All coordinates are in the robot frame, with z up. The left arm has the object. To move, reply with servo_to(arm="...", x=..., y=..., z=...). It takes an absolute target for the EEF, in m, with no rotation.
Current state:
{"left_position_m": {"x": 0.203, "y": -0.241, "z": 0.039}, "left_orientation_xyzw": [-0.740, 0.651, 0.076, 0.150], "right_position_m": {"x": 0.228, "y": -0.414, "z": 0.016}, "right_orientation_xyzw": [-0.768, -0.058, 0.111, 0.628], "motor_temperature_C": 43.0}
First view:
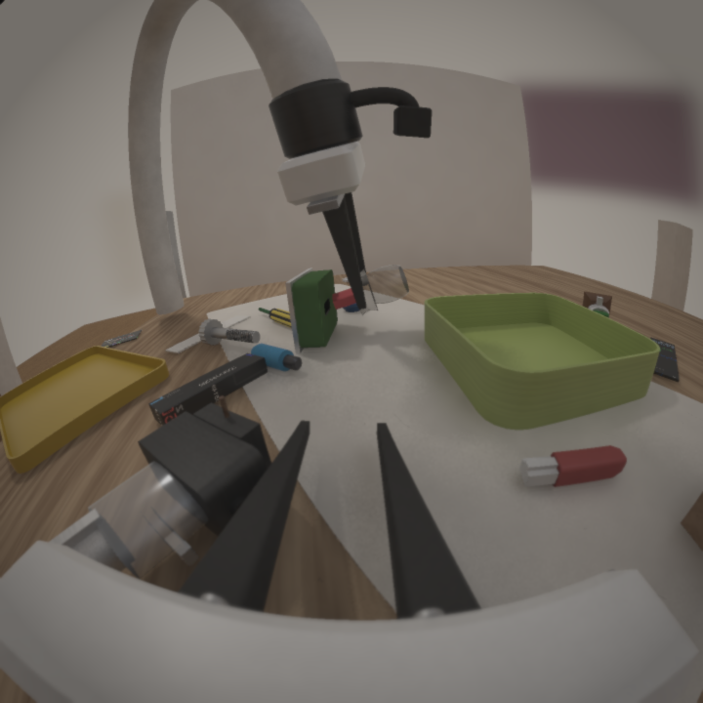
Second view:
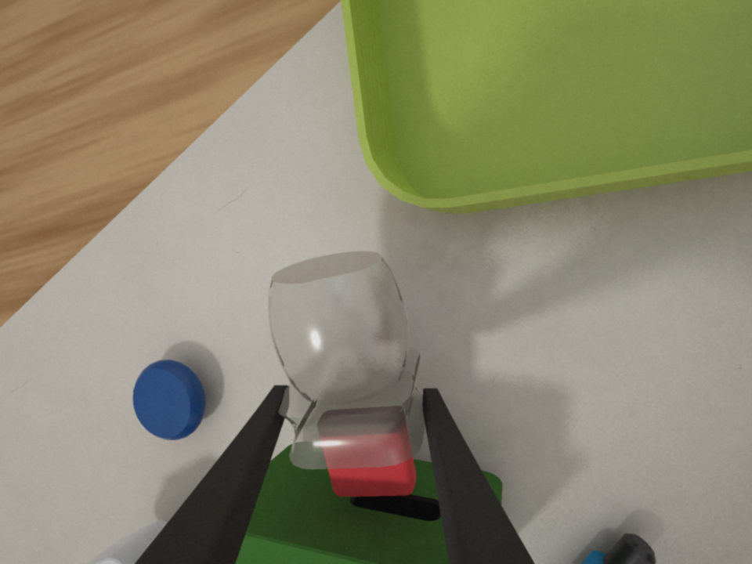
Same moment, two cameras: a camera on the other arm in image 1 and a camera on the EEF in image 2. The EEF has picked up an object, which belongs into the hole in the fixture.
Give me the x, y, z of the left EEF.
{"x": 0.203, "y": -0.241, "z": 0.039}

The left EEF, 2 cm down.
servo_to(arm="left", x=0.203, y=-0.241, z=0.019)
